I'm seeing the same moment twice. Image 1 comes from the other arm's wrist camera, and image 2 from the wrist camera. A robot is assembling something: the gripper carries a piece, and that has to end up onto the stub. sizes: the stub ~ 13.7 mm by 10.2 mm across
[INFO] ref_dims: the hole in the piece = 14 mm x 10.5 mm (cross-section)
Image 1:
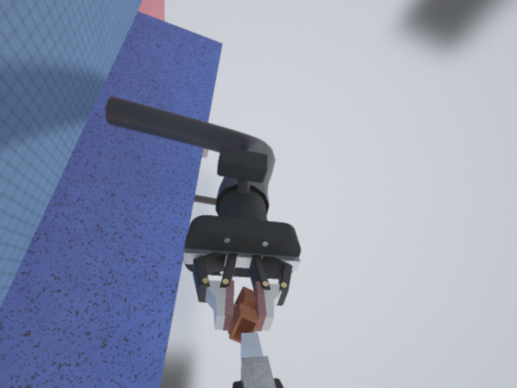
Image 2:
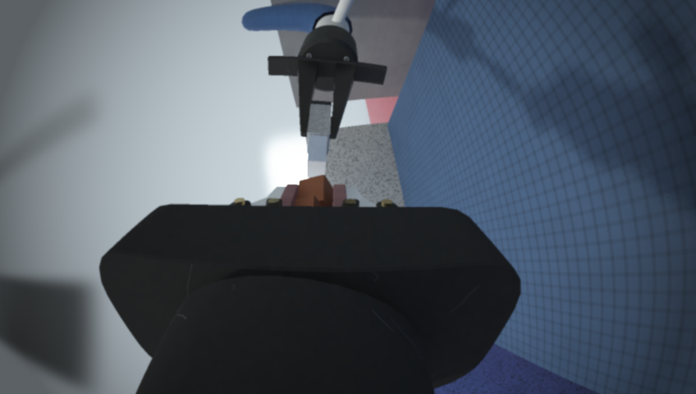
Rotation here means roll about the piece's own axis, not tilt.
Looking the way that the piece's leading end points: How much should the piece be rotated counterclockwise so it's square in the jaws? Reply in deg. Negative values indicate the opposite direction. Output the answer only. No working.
-21

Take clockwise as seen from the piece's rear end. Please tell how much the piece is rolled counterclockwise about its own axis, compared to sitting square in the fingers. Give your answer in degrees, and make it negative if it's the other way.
21

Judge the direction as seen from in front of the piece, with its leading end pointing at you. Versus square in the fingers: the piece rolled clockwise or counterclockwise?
clockwise

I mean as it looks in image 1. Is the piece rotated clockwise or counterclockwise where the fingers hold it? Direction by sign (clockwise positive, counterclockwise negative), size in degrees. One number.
21
